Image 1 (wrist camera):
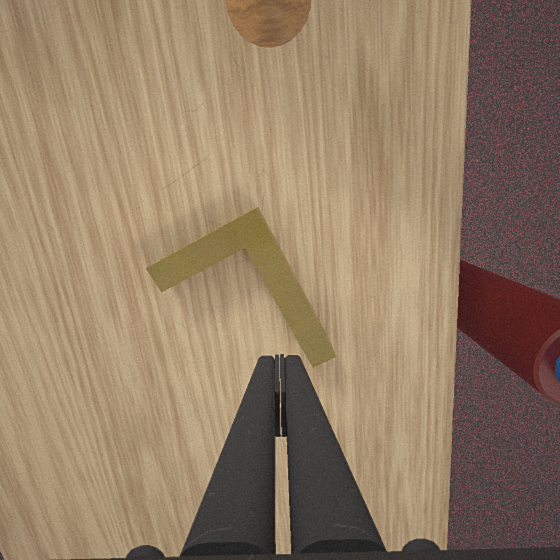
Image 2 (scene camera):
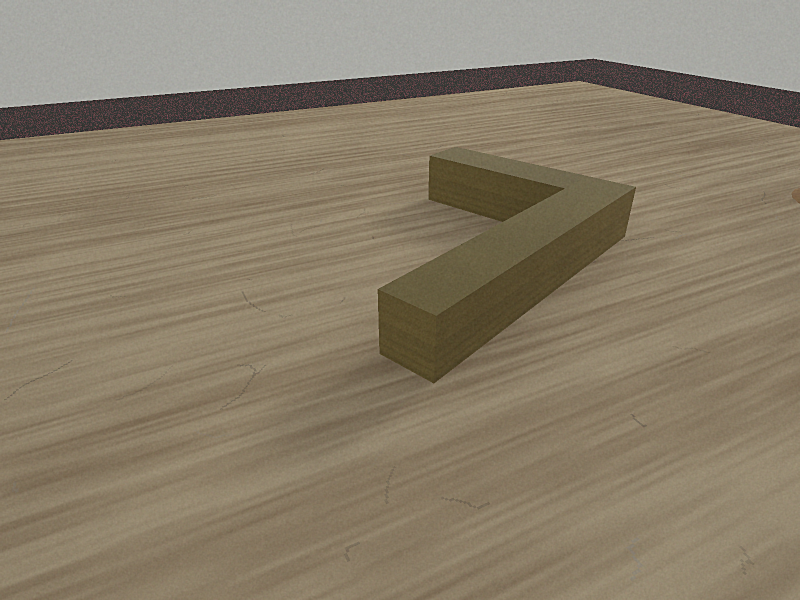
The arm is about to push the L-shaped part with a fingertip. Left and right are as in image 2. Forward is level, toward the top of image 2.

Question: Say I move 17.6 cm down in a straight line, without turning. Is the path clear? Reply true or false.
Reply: false
